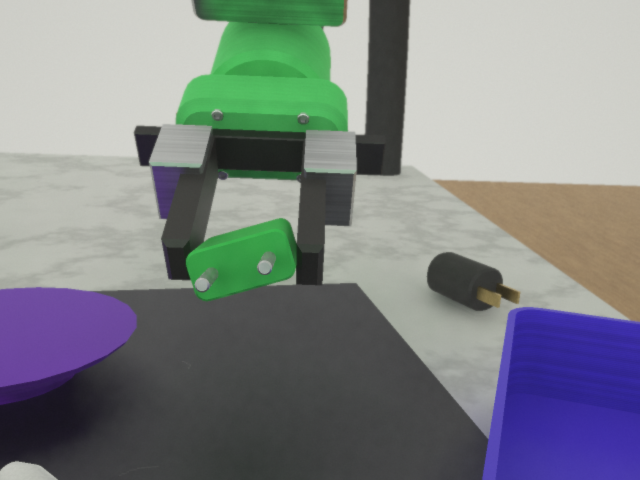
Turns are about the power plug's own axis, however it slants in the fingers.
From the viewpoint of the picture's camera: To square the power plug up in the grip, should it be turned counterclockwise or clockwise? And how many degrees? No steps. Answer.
Clockwise, 18 deg

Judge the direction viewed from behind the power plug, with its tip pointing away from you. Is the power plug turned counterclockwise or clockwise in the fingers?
Clockwise

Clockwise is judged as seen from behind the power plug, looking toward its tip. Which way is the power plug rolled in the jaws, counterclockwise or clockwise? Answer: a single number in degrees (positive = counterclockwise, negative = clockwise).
-18
